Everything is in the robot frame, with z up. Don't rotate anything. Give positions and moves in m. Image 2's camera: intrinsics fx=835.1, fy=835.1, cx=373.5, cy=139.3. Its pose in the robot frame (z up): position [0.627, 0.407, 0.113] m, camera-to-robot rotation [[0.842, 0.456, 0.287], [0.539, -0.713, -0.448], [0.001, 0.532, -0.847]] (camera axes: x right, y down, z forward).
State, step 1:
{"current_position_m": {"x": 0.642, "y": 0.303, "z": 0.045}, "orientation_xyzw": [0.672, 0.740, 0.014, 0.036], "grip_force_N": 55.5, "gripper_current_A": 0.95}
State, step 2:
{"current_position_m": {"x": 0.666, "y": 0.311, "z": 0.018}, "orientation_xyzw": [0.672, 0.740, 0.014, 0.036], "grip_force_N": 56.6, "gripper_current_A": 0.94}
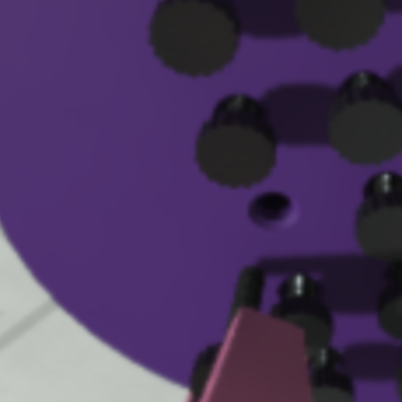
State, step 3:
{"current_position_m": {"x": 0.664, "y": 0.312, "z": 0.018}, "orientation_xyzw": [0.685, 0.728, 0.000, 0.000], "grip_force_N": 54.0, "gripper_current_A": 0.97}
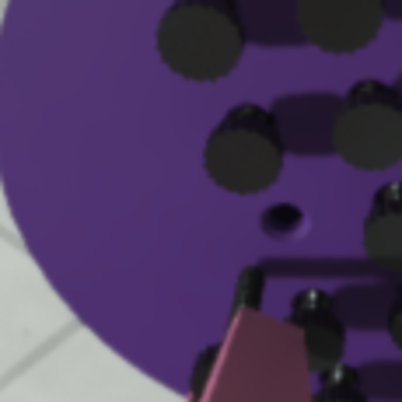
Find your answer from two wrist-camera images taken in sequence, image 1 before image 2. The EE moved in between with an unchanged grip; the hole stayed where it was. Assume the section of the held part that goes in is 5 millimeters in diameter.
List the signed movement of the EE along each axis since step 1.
{"x": 0.022, "y": 0.009, "z": -0.027}
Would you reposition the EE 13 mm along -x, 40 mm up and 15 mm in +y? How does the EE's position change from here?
{"x": -0.013, "y": 0.015, "z": 0.040}
